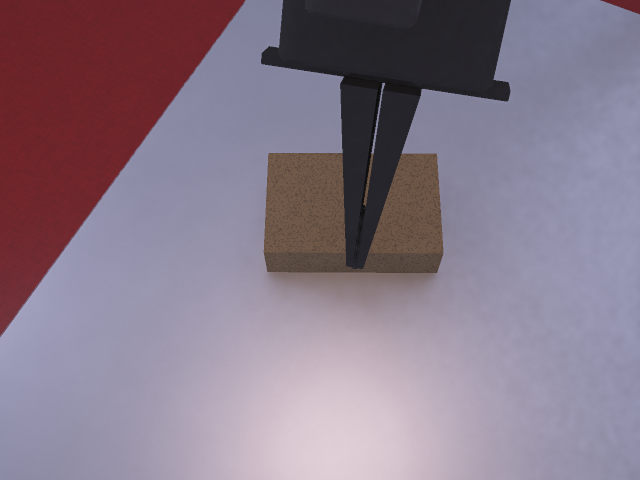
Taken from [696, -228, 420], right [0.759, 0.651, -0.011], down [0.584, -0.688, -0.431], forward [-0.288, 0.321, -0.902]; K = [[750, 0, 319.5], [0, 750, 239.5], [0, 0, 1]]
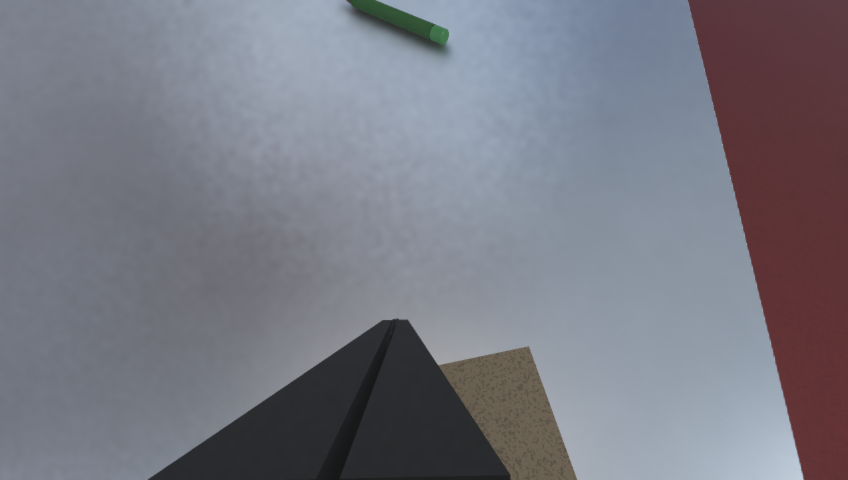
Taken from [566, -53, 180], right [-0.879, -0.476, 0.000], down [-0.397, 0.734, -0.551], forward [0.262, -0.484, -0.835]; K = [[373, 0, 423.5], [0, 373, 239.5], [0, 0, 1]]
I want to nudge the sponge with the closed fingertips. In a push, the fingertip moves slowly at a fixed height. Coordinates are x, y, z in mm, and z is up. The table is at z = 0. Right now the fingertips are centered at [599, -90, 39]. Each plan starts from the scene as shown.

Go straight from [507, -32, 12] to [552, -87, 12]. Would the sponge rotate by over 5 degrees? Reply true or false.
true

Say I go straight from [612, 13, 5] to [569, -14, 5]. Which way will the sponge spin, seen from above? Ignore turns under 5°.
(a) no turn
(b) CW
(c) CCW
c

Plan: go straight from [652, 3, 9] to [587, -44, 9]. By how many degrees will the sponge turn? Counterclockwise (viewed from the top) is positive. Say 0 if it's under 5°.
0

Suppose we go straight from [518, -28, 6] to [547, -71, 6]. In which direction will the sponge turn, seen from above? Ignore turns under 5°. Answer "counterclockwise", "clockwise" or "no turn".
counterclockwise

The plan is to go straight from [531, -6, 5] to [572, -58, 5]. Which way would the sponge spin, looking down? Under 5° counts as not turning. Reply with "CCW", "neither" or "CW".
neither

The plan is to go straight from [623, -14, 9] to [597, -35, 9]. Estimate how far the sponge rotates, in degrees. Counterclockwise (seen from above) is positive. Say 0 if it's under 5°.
0

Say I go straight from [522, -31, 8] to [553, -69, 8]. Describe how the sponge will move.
It slides, and turns counterclockwise by about 25° (seen from above).

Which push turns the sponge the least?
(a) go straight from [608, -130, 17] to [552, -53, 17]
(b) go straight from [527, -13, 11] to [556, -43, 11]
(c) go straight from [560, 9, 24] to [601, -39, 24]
(b)
